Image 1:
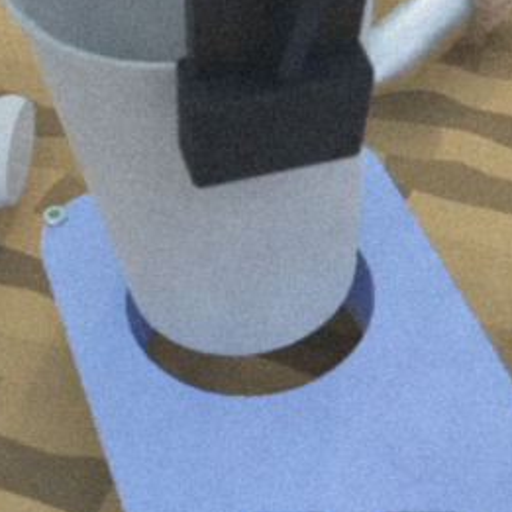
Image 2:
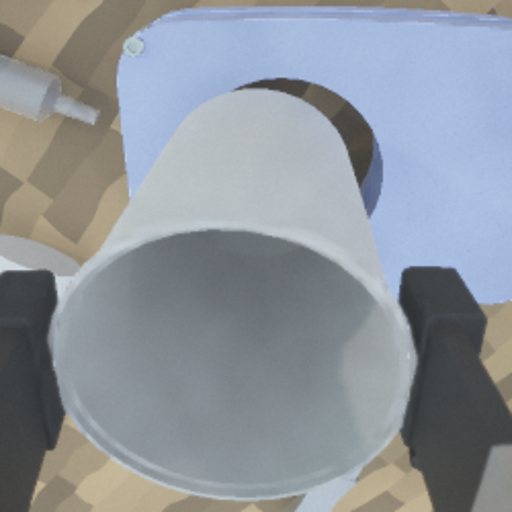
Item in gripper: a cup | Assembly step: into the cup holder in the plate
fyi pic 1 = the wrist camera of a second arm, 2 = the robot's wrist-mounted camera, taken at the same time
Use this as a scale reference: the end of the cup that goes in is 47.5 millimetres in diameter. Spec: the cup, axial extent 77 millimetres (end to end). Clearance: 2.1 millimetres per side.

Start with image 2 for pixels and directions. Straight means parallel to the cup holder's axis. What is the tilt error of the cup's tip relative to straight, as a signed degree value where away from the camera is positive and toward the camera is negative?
-3°
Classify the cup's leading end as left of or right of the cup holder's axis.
left
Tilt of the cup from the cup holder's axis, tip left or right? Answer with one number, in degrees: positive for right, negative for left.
0
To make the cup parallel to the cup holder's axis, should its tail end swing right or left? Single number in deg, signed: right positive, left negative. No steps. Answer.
0
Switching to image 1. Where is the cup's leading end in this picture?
(241, 261)
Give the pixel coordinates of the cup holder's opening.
(250, 293)
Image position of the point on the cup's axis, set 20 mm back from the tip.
(231, 195)
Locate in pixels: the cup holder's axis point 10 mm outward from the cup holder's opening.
(247, 261)
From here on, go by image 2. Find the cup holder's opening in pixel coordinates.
(282, 175)
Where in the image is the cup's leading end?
(257, 178)
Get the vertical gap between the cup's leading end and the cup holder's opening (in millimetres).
3.0 mm
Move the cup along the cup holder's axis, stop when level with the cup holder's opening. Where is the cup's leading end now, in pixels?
(257, 173)
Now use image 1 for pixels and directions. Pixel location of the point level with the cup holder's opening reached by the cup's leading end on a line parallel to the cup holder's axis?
(242, 270)
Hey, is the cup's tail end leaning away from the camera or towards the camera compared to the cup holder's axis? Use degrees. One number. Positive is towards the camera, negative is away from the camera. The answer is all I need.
1
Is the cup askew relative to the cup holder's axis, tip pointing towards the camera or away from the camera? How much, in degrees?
away, 1°
